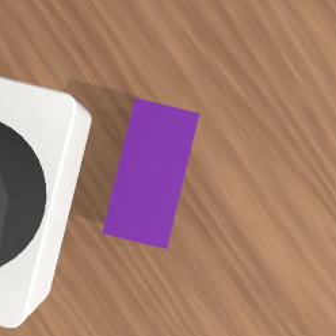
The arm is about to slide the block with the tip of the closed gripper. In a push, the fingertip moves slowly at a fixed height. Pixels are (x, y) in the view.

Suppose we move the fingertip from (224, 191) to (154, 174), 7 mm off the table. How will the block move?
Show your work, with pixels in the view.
In the view, it goes mostly left.
The center of mass is at (151, 173).
The push's line passes through the center of mass.
Pushing left, through the center of mass, slides it with almost no turn.
Answer: It slides along with almost no turn.
